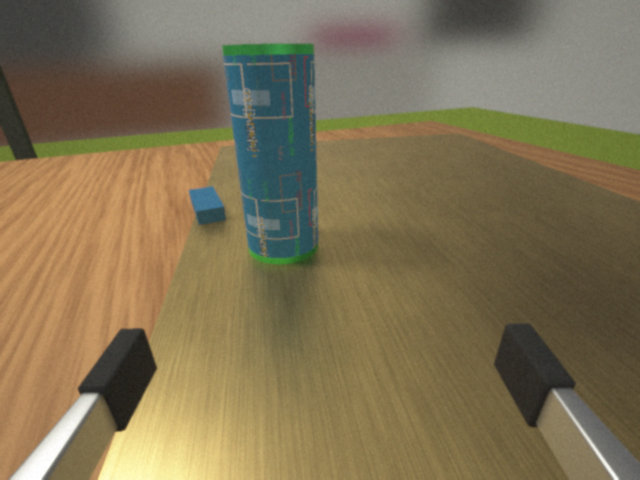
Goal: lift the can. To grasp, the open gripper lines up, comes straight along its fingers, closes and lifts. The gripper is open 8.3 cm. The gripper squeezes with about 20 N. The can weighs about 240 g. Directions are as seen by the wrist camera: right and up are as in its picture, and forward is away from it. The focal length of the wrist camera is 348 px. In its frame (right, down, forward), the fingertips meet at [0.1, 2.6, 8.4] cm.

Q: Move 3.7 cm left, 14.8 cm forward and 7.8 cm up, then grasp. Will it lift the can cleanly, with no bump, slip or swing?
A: Yes
